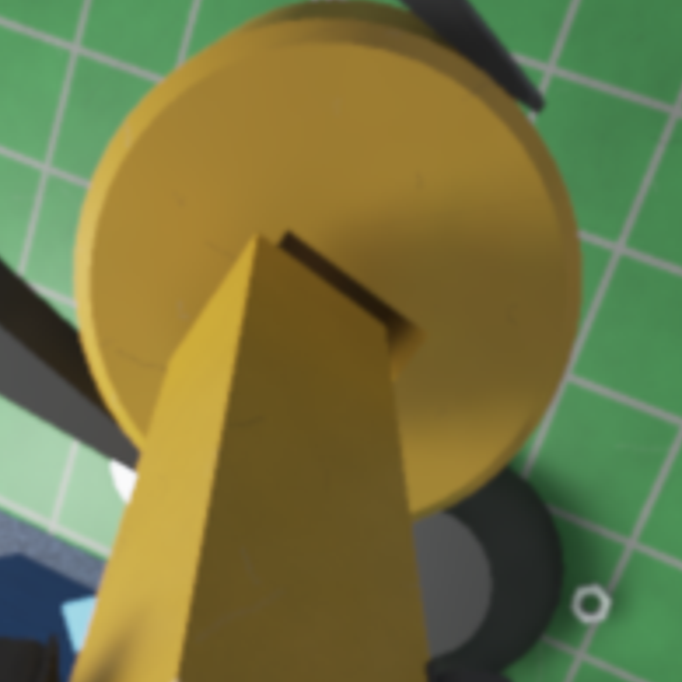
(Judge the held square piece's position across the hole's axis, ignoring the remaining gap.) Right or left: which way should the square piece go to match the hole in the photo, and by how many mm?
Right, 4 mm
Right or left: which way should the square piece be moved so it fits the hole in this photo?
right
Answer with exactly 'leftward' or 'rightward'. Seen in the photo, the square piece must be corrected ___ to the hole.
rightward
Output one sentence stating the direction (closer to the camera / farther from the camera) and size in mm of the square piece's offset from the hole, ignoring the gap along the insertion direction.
The square piece is 2 mm closer to the camera.
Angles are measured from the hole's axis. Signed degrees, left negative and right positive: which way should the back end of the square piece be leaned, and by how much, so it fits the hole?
-2.8°
